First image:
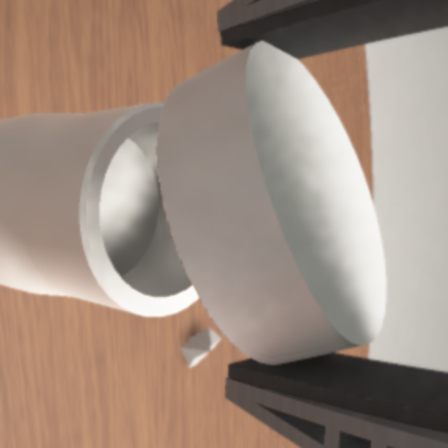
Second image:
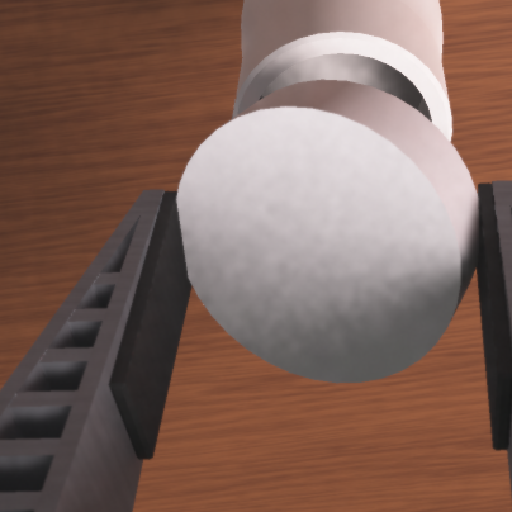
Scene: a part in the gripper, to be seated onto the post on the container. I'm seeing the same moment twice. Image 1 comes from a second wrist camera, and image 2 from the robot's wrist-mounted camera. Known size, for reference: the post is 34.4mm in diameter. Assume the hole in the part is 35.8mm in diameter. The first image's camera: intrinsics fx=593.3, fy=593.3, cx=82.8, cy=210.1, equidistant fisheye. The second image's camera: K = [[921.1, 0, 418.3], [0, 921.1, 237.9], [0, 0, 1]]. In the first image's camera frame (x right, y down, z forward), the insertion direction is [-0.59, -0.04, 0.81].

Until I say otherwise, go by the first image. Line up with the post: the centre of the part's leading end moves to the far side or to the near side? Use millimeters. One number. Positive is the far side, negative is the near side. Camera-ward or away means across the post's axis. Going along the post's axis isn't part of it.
2.4
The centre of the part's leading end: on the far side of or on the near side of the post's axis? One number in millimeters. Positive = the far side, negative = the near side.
-2.4
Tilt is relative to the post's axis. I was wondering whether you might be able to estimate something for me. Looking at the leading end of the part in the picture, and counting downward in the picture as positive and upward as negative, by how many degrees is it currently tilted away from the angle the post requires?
+20.8°
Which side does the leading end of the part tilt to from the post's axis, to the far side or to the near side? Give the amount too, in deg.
11.1° to the near side
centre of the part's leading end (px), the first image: (248, 216)
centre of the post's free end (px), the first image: (169, 210)
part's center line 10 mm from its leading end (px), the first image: (313, 192)
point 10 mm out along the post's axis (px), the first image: (216, 212)
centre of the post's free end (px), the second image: (343, 135)
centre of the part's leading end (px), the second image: (345, 216)
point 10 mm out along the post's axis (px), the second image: (343, 171)
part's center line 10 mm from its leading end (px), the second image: (319, 246)
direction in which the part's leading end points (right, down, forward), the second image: [0.28, -0.43, 0.86]
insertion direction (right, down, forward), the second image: [-0.07, -0.62, 0.78]
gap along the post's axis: 17.9 mm
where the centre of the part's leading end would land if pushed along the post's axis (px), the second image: (344, 148)
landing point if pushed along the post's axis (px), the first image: (158, 211)
